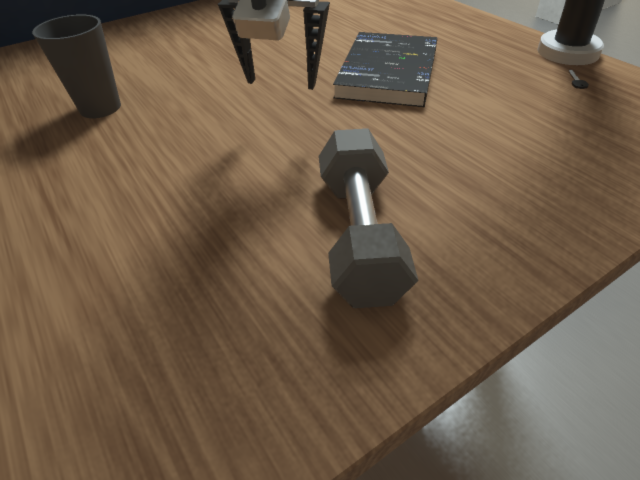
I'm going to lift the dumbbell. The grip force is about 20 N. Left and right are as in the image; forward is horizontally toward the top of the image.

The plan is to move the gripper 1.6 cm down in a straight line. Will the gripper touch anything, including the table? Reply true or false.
false
